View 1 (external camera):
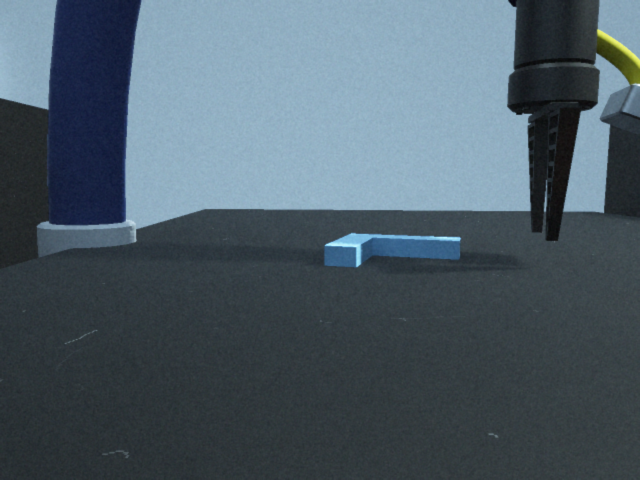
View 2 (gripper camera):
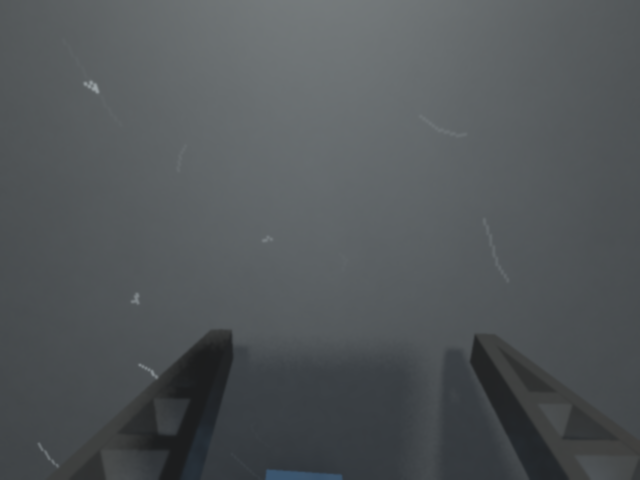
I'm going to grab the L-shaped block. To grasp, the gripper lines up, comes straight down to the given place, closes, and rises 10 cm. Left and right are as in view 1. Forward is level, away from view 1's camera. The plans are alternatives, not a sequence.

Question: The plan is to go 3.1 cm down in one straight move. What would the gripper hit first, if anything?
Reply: The table

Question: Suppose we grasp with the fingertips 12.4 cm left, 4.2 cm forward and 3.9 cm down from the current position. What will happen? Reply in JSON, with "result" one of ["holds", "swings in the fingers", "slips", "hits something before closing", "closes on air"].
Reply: {"result": "hits something before closing"}

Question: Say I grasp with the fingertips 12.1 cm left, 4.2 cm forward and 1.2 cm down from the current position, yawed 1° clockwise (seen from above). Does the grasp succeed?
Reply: Yes.

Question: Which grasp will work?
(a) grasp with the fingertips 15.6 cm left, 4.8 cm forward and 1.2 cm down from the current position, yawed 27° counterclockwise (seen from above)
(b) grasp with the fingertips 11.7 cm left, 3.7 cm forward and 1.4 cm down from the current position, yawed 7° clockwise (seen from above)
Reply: (b)

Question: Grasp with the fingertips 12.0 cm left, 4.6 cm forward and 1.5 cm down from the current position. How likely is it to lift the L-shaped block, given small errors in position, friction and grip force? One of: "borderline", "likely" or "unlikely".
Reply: likely
